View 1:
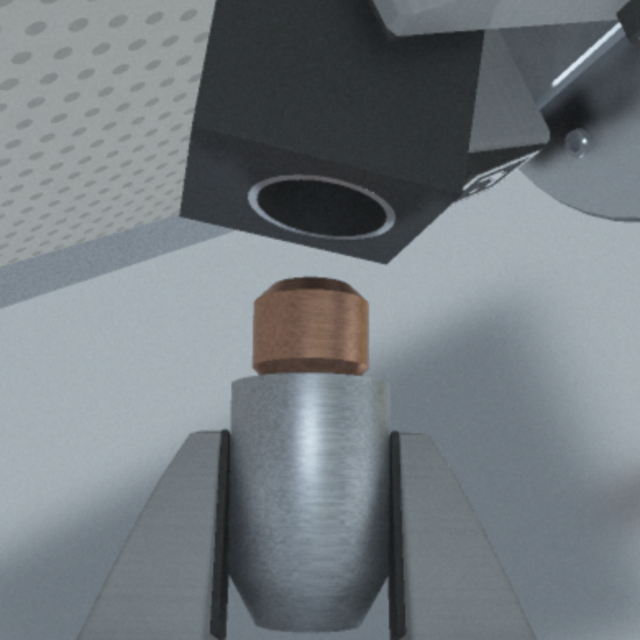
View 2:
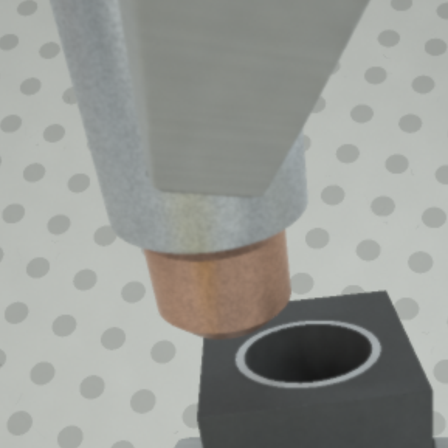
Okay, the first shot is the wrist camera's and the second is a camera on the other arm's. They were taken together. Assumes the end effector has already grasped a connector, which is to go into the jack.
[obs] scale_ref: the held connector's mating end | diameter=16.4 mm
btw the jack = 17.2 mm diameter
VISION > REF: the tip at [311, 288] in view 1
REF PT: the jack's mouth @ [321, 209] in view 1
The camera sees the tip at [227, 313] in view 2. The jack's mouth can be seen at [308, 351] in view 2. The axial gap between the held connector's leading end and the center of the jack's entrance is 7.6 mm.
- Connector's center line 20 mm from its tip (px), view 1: [310, 428]
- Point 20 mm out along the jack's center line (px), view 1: [297, 358]
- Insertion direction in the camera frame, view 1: [0.15, -0.98, 0.14]
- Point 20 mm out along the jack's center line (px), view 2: [293, 200]
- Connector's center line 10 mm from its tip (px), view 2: [215, 238]
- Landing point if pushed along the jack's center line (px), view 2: [236, 367]
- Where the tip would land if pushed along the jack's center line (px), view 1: [319, 237]

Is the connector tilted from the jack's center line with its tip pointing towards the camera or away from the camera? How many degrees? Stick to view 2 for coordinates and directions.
8° away

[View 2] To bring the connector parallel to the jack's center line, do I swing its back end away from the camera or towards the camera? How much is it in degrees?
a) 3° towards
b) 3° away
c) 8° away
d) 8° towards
c

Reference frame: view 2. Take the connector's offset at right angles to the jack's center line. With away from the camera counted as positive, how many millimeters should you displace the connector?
1.9 mm

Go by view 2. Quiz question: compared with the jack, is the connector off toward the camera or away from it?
Toward it
